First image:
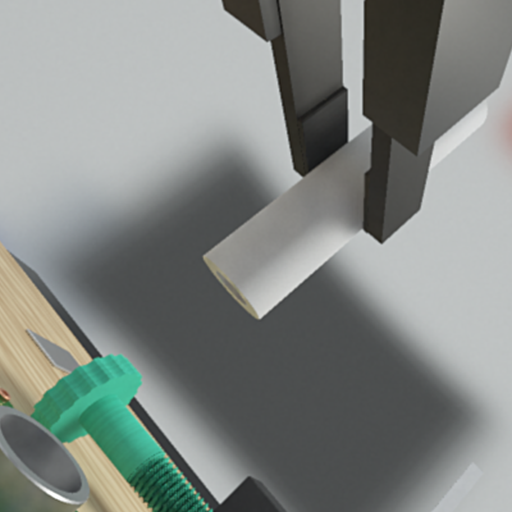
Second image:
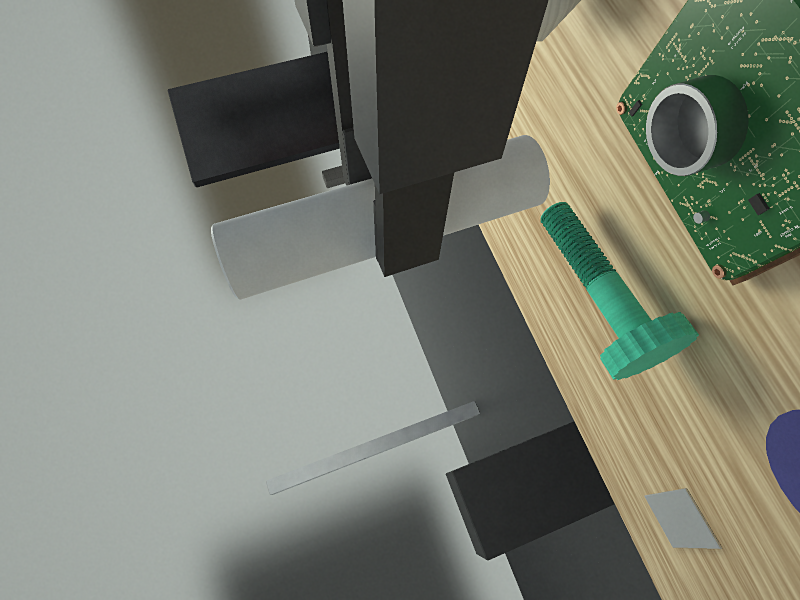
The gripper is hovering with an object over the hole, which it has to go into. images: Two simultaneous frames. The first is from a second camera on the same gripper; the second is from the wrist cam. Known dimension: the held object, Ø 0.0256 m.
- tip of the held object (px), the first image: (231, 288)
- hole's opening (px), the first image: (42, 452)
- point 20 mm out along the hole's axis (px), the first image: (106, 399)
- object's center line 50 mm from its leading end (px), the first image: (346, 192)
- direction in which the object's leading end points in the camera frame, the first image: [-0.70, 0.64, -0.32]
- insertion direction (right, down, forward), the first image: [-0.70, 0.64, -0.32]
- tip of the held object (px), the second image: (530, 170)
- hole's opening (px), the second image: (677, 131)
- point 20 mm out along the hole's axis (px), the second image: (634, 144)
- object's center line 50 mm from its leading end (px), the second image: (401, 209)
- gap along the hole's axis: 0.0662 m
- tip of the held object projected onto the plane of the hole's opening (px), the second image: (682, 124)
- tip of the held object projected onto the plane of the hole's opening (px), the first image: (34, 451)

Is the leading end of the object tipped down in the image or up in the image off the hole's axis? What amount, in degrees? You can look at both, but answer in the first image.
0°

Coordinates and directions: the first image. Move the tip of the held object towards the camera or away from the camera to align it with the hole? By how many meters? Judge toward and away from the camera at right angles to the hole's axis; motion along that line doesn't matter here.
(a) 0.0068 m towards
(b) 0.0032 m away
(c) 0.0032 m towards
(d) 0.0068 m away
b

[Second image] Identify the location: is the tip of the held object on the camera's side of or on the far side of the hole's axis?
camera's side

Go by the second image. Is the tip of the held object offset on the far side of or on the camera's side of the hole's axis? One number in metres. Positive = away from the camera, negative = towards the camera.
-0.0031
